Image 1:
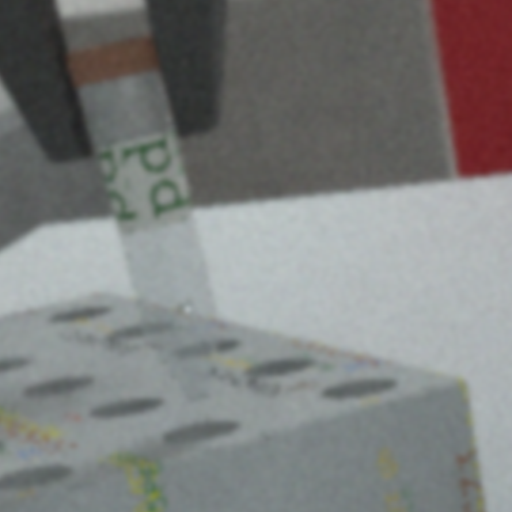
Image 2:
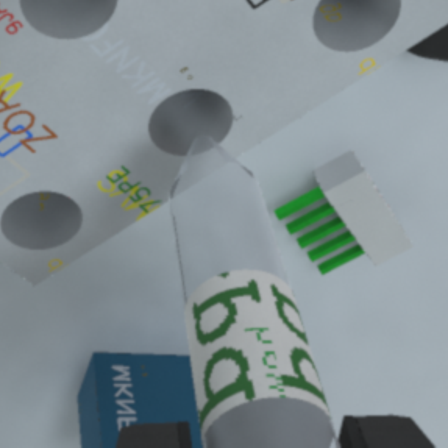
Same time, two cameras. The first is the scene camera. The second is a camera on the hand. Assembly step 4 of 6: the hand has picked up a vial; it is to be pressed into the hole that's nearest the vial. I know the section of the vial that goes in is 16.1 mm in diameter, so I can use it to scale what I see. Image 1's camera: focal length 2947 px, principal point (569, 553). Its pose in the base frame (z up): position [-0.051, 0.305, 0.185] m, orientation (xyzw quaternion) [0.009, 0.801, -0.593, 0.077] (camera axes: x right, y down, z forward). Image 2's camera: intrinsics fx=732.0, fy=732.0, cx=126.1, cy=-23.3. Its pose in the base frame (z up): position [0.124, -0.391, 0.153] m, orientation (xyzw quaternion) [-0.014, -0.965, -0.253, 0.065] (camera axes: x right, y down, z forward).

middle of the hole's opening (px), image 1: (200, 431)
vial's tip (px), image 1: (199, 397)
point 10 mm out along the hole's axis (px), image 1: (192, 386)
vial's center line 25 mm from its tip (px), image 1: (171, 283)
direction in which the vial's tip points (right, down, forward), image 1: [0.21, 0.95, 0.22]
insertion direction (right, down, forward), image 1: [0.13, 0.95, 0.28]
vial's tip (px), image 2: (203, 143)
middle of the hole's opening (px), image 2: (190, 123)
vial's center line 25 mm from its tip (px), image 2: (225, 243)
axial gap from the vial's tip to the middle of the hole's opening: 7 mm
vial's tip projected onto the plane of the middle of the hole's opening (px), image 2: (195, 119)
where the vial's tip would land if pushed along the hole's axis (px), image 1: (205, 430)

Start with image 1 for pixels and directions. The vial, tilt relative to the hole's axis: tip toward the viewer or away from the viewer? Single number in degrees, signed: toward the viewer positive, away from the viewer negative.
4

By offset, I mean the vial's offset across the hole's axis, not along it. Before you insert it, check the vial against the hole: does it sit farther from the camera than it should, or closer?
Farther

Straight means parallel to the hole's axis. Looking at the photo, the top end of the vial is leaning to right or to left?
left

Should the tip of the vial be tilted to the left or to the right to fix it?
The tip should be tilted to the left.
